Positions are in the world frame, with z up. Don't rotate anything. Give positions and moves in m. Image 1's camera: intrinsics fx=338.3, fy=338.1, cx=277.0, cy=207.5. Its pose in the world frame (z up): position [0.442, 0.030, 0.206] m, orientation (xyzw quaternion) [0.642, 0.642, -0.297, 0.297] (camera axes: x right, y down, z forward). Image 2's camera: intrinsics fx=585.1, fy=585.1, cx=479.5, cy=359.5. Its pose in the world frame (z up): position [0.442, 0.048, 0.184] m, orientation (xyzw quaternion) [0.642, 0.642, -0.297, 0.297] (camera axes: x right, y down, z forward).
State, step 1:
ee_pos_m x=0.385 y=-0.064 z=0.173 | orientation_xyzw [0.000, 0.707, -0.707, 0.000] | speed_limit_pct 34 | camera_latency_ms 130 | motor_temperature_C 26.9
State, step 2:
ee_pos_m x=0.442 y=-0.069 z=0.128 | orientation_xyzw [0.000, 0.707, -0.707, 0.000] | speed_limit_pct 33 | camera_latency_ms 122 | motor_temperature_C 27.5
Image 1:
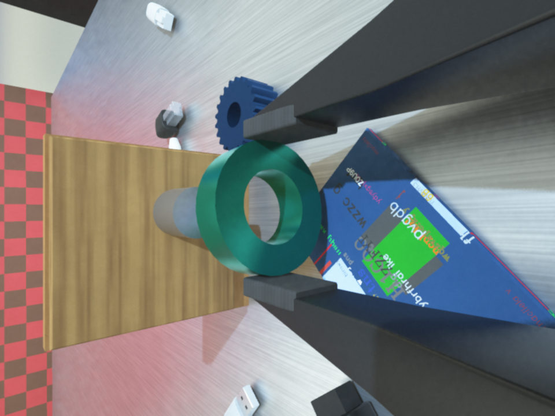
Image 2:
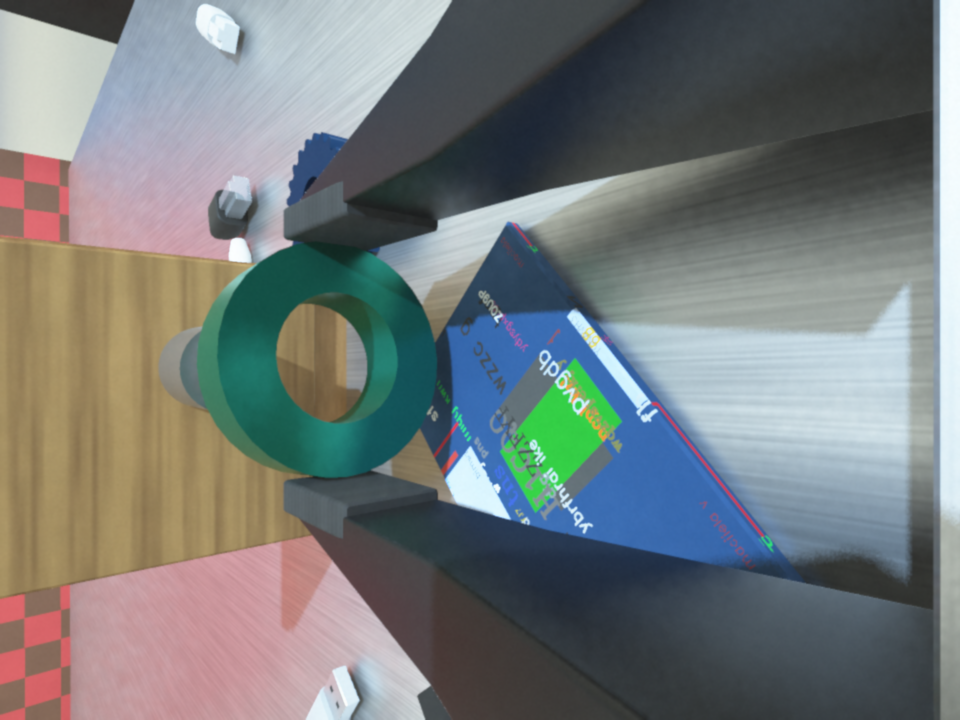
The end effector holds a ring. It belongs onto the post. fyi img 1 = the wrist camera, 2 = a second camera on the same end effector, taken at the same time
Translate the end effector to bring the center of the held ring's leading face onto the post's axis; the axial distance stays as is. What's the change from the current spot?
x=0.001 y=0.000 z=0.010

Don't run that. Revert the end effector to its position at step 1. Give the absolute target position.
x=0.385 y=-0.064 z=0.173

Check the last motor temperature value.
27.5 C

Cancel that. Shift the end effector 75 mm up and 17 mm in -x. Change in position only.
x=-0.017 y=0.000 z=0.075
